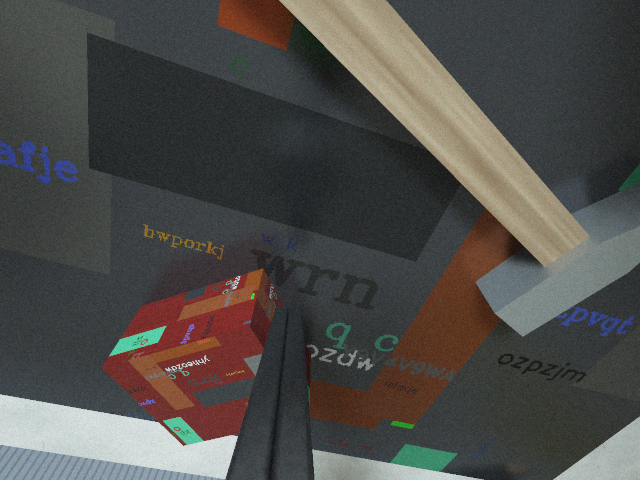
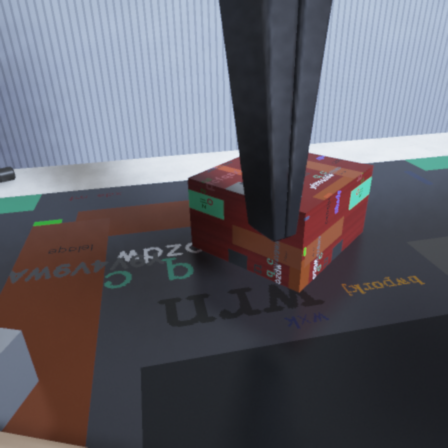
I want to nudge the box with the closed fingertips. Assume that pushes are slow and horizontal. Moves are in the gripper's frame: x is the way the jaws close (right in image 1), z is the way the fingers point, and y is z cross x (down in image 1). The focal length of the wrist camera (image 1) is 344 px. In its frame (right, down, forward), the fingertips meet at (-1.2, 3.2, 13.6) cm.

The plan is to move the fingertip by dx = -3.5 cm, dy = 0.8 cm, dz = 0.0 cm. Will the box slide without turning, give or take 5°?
No.

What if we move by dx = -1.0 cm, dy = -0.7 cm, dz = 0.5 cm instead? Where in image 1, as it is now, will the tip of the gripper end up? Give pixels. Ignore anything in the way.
(265, 299)

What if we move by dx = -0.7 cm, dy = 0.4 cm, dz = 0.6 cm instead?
(274, 316)

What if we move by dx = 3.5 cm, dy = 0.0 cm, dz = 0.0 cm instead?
(378, 322)

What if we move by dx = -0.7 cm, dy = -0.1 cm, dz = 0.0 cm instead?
(270, 319)

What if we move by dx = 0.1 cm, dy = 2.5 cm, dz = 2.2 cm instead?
(297, 323)
